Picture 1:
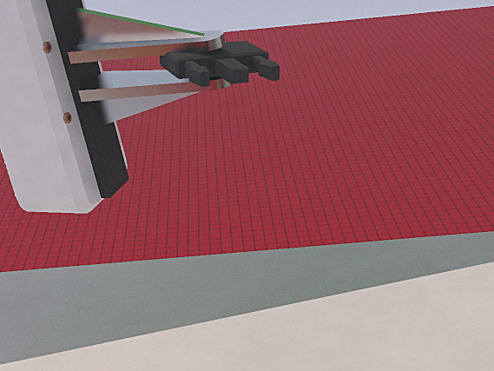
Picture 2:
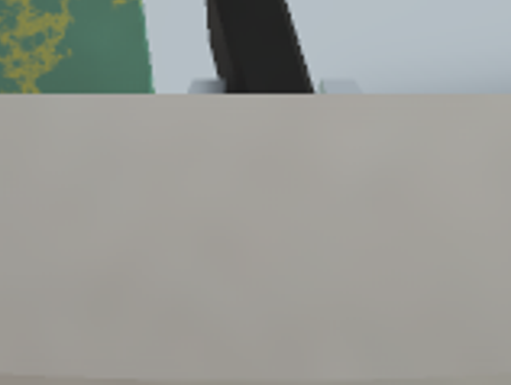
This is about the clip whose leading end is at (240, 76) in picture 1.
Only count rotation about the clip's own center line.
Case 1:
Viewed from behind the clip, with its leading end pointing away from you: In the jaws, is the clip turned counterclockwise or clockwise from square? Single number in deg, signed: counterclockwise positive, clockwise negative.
13.4
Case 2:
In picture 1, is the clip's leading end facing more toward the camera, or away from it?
toward
